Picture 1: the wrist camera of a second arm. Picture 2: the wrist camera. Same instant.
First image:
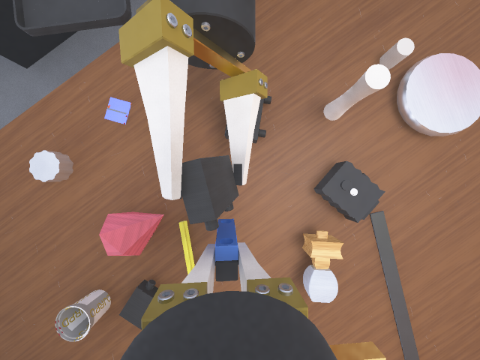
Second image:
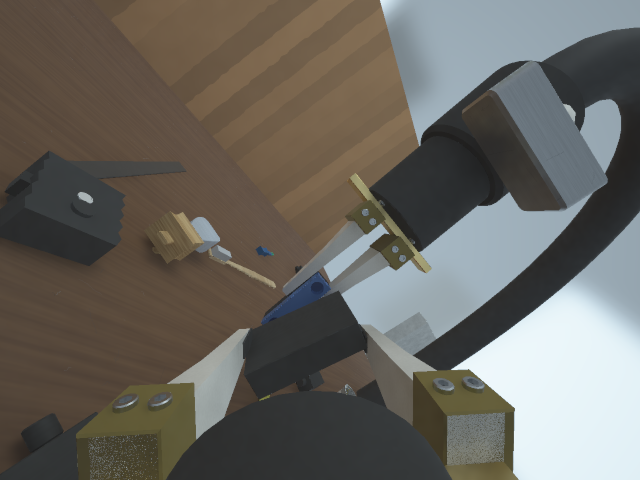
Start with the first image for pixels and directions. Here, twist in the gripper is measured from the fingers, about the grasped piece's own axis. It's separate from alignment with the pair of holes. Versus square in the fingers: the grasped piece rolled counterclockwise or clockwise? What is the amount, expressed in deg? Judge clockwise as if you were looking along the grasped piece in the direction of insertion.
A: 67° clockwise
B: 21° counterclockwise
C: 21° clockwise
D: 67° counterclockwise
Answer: B
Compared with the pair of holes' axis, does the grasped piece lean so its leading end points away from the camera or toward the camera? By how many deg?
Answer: 1° toward
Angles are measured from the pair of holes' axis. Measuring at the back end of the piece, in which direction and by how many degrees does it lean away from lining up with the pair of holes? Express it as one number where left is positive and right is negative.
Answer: +13°
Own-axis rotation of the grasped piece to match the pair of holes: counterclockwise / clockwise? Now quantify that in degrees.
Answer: 17° counterclockwise
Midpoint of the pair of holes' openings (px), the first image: x=226, y=229
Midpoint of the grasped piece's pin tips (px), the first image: x=222, y=218
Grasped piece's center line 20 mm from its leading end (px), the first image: x=215, y=192
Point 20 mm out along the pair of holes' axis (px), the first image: x=226, y=203
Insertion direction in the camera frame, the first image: [0.01, 0.99, 0.11]
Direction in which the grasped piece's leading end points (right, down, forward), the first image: [0.24, 0.97, 0.11]
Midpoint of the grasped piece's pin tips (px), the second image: x=298, y=313
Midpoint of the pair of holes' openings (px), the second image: x=296, y=306
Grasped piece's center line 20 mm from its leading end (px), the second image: x=302, y=331
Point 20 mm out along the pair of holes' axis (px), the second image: x=295, y=316
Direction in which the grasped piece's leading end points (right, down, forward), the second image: [-0.19, -0.23, 0.95]
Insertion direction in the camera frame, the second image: [-0.06, -0.05, 1.00]
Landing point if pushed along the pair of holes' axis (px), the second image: x=298, y=309
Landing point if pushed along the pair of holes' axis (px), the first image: x=222, y=230
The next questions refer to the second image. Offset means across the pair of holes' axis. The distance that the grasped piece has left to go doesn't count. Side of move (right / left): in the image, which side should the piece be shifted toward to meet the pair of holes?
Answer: Left
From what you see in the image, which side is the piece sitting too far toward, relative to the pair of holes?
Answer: The right
